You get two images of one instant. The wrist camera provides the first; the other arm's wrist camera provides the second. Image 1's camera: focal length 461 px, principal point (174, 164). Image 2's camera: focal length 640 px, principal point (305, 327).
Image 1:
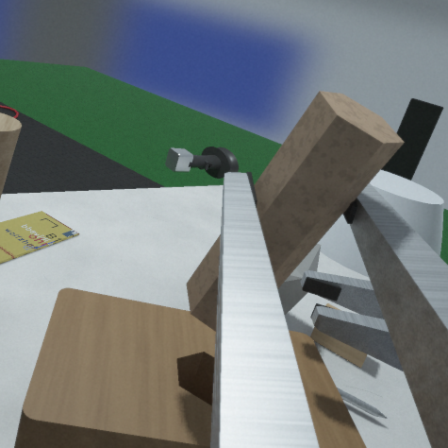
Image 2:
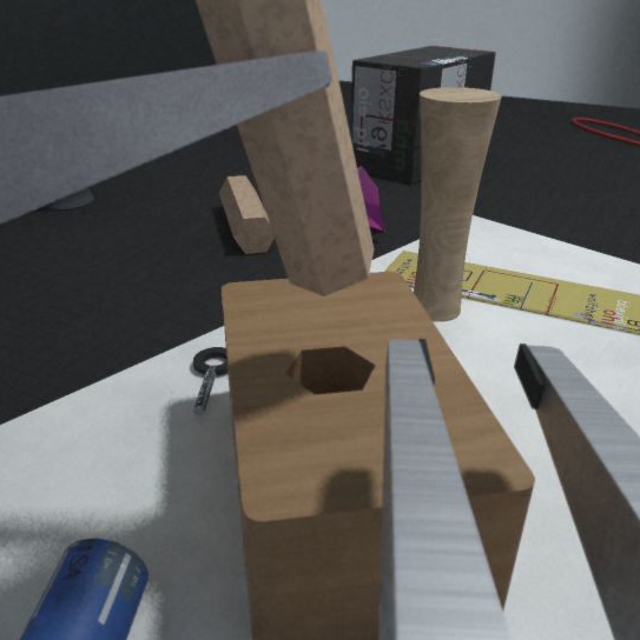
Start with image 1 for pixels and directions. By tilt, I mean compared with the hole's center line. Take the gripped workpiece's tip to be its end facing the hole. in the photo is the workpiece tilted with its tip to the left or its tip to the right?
left

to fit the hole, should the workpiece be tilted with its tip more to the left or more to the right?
right

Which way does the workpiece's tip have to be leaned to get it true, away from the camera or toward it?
Toward

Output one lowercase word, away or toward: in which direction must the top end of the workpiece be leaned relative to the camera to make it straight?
away

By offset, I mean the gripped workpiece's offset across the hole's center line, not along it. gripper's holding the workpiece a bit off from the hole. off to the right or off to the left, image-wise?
to the left

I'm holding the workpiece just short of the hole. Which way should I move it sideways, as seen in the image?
Right.

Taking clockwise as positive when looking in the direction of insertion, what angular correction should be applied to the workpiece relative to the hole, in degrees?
8°
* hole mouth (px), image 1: (208, 377)
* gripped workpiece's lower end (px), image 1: (216, 304)
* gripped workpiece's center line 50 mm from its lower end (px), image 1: (304, 189)
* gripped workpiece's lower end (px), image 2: (332, 266)
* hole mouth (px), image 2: (330, 369)
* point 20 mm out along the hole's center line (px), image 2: (332, 302)
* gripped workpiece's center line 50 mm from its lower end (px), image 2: (279, 69)
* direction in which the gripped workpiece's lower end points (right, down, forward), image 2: [0.24, 0.72, 0.66]
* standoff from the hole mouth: 27.3 mm
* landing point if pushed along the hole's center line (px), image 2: (330, 358)
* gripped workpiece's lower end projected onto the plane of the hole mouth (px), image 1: (192, 372)
